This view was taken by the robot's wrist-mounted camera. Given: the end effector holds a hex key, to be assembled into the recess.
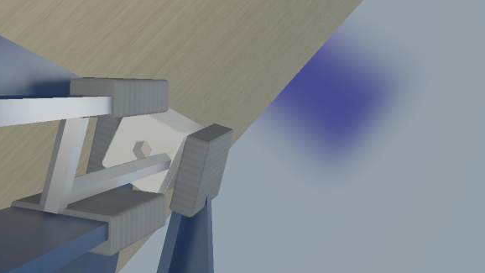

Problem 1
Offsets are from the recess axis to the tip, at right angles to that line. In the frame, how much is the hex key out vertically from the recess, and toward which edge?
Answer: 4.5 mm, toward the bottom edge
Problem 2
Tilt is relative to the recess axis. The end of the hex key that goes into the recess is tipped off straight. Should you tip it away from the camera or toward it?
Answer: away
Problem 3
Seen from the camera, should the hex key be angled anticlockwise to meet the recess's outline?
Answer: No
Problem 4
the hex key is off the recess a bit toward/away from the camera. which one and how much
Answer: toward, 6.2 mm
